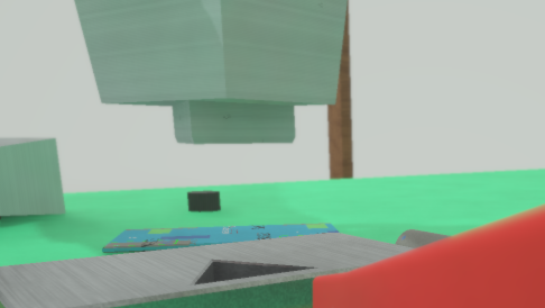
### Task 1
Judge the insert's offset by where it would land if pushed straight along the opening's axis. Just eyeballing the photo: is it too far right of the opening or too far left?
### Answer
It's too far left.
